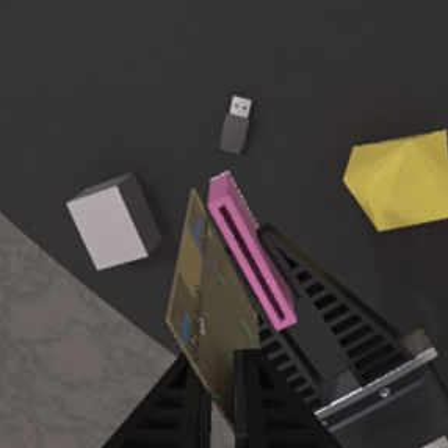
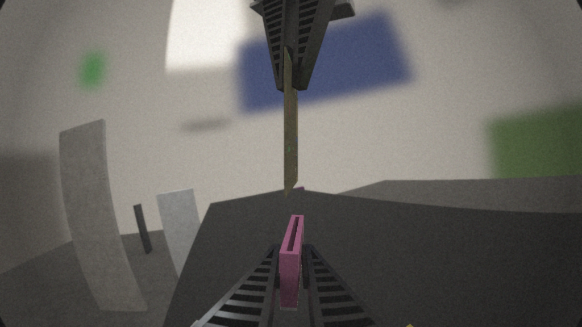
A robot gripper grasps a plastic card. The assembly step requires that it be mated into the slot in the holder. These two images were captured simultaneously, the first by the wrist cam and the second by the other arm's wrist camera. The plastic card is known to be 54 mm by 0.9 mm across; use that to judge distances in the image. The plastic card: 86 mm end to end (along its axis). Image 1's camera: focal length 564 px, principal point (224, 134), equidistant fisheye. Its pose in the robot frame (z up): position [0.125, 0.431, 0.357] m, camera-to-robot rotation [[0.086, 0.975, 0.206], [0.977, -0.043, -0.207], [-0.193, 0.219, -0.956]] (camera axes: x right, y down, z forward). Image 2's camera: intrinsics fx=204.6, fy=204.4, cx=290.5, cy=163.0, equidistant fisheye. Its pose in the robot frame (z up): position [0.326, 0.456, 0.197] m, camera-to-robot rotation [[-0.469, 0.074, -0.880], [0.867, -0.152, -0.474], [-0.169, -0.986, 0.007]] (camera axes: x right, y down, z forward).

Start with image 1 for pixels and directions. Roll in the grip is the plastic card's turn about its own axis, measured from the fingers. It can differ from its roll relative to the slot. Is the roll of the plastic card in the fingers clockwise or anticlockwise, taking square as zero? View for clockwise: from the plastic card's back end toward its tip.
Anticlockwise

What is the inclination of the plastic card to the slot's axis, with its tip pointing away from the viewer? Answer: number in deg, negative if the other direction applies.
-2

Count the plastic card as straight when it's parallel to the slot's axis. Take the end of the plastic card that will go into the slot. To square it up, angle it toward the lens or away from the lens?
Away from the lens

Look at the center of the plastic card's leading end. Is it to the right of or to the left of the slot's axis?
Left

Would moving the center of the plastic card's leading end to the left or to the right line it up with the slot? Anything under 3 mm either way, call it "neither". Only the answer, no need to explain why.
Right

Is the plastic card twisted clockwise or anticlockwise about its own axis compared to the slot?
Clockwise

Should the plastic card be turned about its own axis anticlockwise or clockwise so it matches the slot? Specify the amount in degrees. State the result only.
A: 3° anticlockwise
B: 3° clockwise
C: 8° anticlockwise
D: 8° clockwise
A

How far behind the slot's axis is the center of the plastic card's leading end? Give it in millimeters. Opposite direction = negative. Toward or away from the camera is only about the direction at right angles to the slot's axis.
-14.9

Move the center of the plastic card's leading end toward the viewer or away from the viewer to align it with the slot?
Away
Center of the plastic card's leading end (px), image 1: (225, 255)
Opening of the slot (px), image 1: (254, 266)
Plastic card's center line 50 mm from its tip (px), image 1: (225, 330)
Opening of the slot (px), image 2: (294, 230)
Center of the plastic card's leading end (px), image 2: (292, 188)
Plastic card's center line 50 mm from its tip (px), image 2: (292, 113)
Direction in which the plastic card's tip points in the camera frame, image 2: [0.00, 1.00, 0.08]
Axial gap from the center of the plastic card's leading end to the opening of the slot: 23.2 mm
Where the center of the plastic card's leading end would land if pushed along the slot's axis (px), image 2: (291, 220)
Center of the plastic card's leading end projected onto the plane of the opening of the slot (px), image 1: (226, 232)
